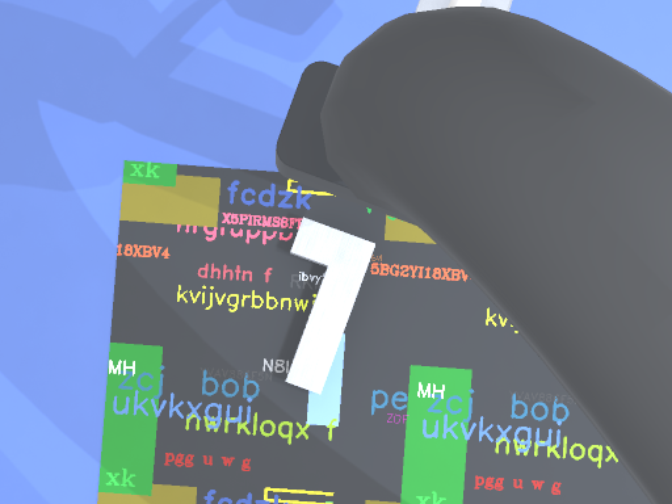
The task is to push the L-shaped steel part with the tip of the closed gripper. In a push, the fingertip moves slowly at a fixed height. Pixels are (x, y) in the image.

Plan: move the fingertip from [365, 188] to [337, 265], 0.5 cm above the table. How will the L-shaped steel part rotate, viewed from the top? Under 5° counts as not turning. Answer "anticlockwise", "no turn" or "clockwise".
no turn
